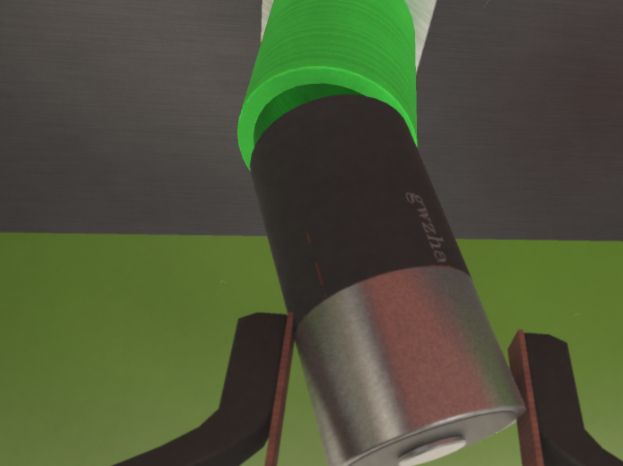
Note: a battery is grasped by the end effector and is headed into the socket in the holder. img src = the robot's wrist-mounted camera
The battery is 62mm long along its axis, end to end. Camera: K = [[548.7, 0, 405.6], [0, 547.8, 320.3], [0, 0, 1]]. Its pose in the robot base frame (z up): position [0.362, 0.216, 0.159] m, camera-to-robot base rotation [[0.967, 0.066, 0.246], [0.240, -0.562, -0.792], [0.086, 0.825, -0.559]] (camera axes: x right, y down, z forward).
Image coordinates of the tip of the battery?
(332, 158)
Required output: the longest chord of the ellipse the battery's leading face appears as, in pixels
164 px
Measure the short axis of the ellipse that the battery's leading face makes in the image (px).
110 px
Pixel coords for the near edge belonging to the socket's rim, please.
(336, 85)
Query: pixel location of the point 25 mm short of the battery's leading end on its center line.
(367, 261)
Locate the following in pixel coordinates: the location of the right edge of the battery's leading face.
(407, 150)
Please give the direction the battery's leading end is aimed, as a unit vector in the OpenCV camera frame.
[-0.31, -0.88, 0.37]
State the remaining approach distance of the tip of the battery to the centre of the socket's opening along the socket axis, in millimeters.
15.7 mm
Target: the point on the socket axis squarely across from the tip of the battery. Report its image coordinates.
(322, 197)
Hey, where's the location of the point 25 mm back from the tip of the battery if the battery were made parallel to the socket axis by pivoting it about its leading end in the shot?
(321, 249)
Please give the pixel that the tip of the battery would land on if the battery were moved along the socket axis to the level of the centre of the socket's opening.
(338, 112)
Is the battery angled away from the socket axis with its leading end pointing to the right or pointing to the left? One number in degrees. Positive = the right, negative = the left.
-20.3
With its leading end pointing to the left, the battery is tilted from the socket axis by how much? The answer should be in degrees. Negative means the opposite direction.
20.3
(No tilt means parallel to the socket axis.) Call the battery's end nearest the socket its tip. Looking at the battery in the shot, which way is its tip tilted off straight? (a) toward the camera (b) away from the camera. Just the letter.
a
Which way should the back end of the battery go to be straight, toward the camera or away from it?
Toward the camera, by 8.3°.
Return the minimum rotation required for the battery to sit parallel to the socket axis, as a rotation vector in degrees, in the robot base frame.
[-7, -21, -1]
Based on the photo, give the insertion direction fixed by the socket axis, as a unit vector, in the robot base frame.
[0.09, 0.00, -1.00]
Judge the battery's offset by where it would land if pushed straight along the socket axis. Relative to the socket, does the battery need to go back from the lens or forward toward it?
Back from the lens, 10.9 mm.
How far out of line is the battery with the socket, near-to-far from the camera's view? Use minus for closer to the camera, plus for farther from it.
-10.9 mm
